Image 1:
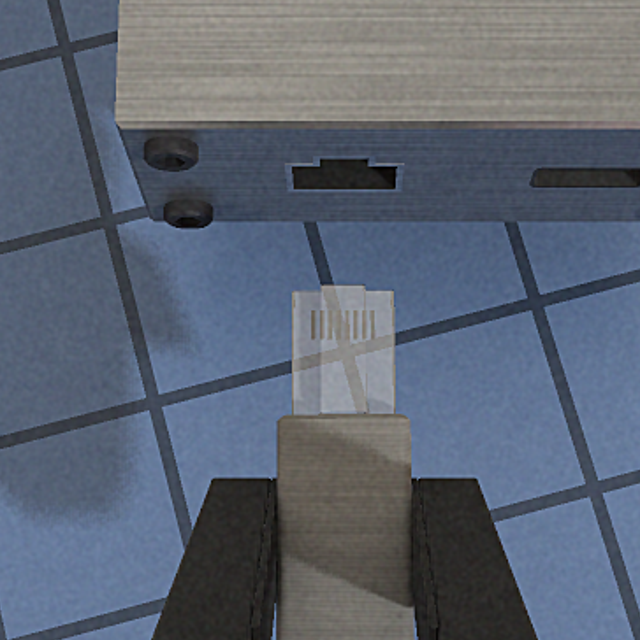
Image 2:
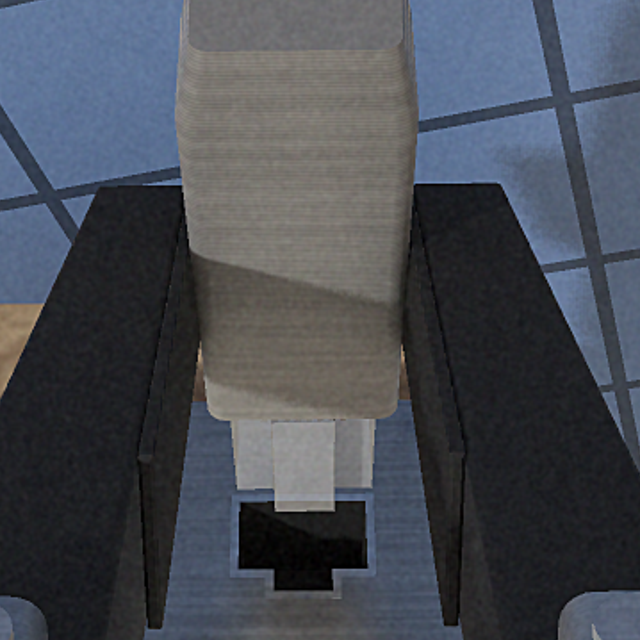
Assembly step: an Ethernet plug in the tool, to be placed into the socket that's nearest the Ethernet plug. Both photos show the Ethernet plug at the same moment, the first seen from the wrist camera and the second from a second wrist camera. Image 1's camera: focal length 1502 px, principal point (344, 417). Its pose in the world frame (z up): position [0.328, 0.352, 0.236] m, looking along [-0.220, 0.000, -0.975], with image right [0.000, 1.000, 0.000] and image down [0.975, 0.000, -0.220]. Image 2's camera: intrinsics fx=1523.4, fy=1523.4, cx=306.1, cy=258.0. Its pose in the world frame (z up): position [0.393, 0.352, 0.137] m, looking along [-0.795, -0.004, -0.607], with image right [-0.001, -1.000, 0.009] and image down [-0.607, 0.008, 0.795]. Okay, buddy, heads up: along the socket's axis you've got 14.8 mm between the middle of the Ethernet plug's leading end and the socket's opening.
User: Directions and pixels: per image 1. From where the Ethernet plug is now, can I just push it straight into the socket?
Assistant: Yes. It's lined up and straight, so push it straight in.
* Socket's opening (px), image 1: (344, 177)
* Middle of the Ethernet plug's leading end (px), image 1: (342, 298)
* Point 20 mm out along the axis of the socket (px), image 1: (344, 341)
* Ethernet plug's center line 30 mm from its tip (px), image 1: (344, 555)
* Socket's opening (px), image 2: (302, 534)
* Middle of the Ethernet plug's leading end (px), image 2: (304, 456)
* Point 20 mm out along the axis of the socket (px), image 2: (301, 425)
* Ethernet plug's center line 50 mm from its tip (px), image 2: (296, 46)
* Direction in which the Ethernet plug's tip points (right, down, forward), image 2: [0.01, 0.61, 0.80]
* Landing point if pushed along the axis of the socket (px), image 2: (304, 534)
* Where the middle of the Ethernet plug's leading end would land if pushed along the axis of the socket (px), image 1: (342, 177)
